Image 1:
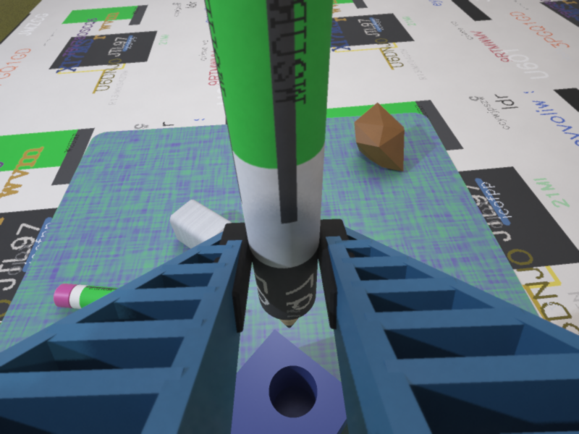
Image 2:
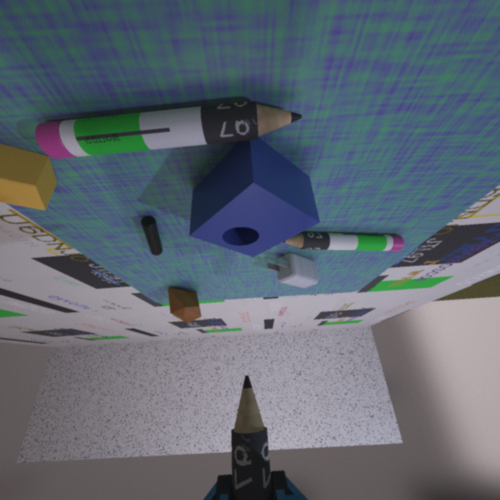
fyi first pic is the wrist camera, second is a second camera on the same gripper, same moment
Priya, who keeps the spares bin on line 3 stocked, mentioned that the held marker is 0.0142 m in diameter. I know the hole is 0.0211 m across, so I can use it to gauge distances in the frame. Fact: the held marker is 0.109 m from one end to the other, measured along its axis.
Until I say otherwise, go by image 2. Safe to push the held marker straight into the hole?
Yes. It's lined up and straight, so guide it straight in.
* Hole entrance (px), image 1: (293, 390)
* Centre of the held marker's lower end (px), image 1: (289, 325)
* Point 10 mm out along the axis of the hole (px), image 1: (292, 383)
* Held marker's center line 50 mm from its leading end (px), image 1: (282, 207)
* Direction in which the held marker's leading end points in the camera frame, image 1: [0.04, 0.66, 0.75]
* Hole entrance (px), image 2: (240, 236)
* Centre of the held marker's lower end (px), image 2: (246, 375)
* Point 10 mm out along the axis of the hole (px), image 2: (241, 252)
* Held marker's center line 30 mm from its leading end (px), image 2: (251, 467)
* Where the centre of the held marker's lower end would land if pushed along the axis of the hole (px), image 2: (240, 235)
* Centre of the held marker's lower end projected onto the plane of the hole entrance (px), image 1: (293, 395)
